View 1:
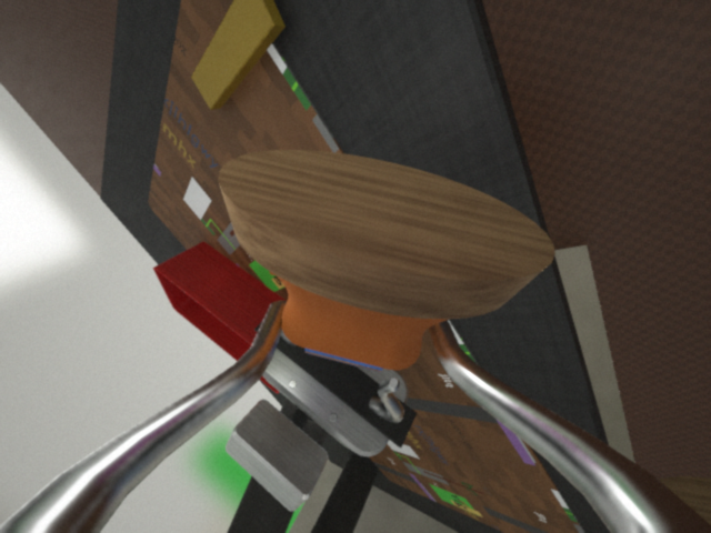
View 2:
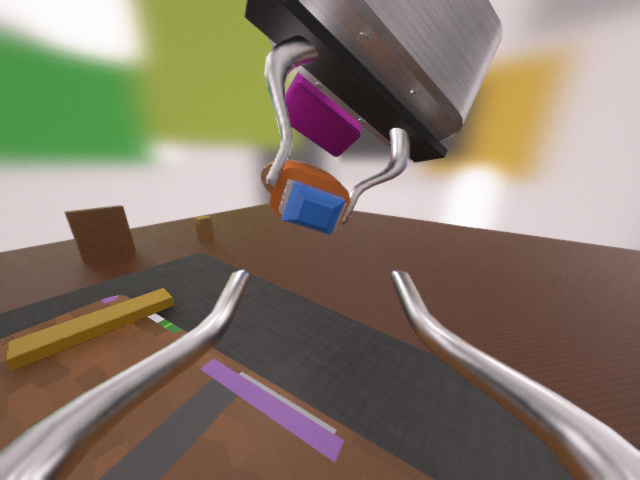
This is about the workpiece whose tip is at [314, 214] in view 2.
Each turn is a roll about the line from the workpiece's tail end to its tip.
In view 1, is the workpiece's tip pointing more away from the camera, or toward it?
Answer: Away
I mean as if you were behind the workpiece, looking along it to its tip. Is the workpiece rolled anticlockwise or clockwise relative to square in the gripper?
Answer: Clockwise
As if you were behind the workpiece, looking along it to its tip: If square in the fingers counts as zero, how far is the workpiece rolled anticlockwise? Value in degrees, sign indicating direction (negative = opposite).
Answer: -11.8
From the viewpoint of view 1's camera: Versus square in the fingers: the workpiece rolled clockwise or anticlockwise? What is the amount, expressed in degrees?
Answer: Clockwise, 11.8 degrees
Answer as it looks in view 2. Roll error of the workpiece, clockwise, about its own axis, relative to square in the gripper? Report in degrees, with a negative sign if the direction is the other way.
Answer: -11.8
